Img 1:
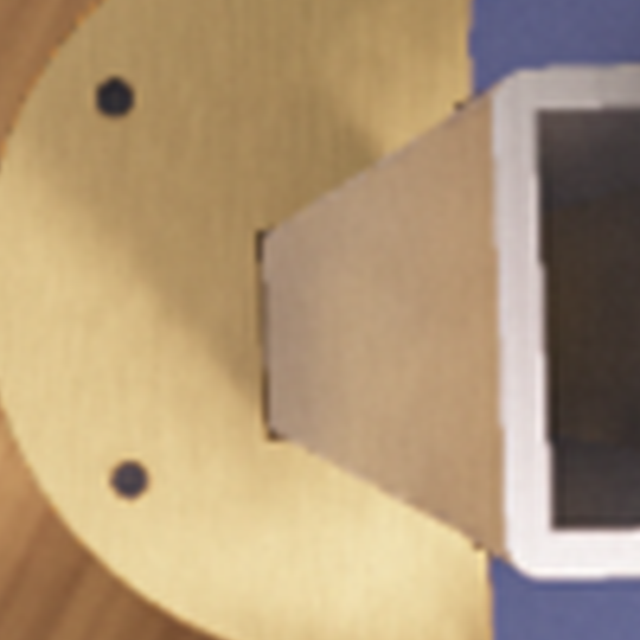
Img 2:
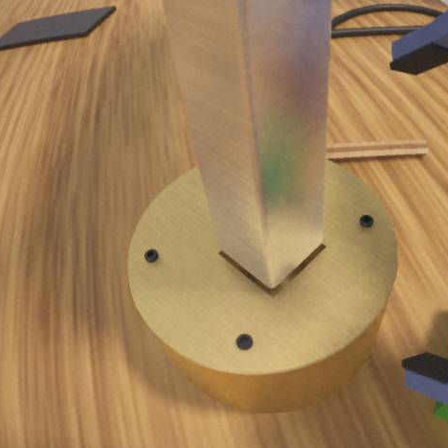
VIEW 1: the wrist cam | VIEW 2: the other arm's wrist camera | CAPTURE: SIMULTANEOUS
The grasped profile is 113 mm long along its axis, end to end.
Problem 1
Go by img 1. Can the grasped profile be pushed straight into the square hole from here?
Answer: Yes. It's lined up and straight, so guide it straight in.
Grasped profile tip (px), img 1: (370, 330)
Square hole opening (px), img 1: (367, 331)
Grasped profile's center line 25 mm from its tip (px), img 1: (411, 328)
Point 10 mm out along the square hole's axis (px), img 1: (381, 329)
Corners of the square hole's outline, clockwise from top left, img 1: (256, 229), (471, 220), (479, 434), (264, 442)
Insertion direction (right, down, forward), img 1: [0.04, -0.01, 1.00]
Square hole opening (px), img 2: (271, 250)
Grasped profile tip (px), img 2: (270, 243)
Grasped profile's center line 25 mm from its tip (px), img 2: (262, 174)
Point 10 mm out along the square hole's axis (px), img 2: (268, 226)
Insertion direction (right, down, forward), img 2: [0.00, 0.63, 0.78]
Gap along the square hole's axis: 3.1 mm
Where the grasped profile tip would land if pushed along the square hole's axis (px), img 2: (271, 250)
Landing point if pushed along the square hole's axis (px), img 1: (366, 331)
